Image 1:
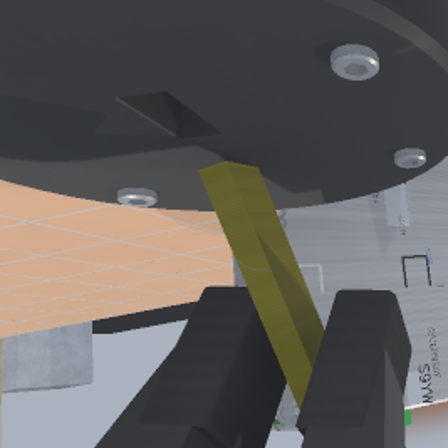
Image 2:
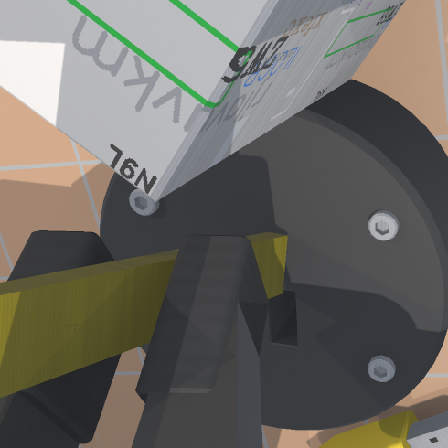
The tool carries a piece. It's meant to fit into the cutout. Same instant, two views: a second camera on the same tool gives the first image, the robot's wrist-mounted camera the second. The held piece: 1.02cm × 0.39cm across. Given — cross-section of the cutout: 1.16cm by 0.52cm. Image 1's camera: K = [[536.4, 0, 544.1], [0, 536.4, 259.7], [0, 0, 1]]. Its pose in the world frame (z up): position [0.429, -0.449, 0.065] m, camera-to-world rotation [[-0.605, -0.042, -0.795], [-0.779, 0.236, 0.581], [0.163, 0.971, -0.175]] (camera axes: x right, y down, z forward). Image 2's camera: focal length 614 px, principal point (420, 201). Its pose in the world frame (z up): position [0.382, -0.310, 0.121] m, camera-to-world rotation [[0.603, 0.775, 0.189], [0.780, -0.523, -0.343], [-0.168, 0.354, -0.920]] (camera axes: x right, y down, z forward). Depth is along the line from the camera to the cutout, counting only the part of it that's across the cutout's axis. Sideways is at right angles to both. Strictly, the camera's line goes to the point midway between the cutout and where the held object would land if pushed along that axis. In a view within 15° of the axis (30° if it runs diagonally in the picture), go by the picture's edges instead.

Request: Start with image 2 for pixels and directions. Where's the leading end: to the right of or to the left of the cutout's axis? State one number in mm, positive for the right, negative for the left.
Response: -7.0

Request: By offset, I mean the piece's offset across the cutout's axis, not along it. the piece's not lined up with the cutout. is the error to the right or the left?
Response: to the left

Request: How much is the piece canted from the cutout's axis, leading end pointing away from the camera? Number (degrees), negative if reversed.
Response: 7

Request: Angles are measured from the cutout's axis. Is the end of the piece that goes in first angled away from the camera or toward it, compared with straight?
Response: away

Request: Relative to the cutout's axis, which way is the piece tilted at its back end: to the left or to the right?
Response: left

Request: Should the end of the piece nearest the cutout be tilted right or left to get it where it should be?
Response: left

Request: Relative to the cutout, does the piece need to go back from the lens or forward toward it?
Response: Back from the lens, 10.1 mm.
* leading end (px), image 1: (230, 168)
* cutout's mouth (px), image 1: (174, 118)
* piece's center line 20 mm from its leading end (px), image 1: (283, 297)
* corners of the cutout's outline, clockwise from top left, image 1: (117, 98), (165, 92), (223, 135), (182, 140)
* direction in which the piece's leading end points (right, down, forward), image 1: [-0.33, -0.94, -0.12]
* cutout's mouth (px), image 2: (282, 318)
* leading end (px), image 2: (275, 262)
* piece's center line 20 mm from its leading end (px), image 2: (197, 284)
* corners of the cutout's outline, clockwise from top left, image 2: (267, 288), (295, 292), (297, 346), (270, 343)
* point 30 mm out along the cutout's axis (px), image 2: (201, 433)
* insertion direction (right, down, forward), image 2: [0.17, -0.35, 0.92]
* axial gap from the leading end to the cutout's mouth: 1.9 mm
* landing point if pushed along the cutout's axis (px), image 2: (279, 257)
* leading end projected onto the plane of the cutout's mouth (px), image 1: (229, 156)

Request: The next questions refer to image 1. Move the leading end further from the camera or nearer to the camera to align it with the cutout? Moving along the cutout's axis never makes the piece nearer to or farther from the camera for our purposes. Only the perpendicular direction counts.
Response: nearer

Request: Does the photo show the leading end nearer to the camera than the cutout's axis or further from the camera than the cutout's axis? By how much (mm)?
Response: 10.8 mm further
